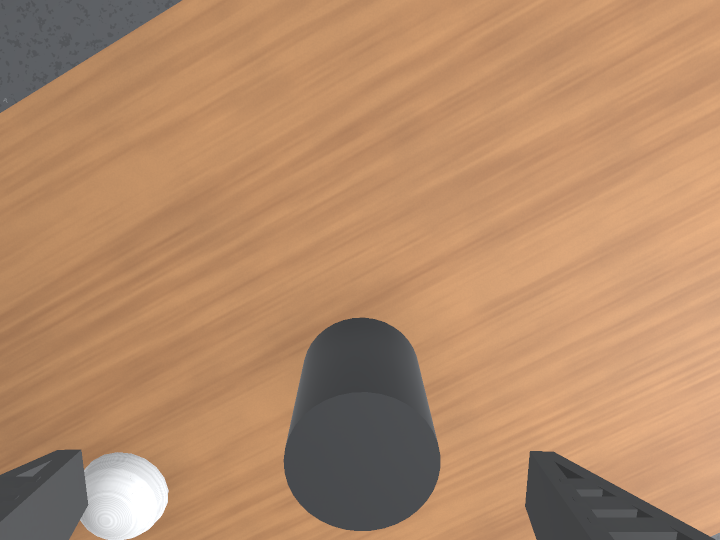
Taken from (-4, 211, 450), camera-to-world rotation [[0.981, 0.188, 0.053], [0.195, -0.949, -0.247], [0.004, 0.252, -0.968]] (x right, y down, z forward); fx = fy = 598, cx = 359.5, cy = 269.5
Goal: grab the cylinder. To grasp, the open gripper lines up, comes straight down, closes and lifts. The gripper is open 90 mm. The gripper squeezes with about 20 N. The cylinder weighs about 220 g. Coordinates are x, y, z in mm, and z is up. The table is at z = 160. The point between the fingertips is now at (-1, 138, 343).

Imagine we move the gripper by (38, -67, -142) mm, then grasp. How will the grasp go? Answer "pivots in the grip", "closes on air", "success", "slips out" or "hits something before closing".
success
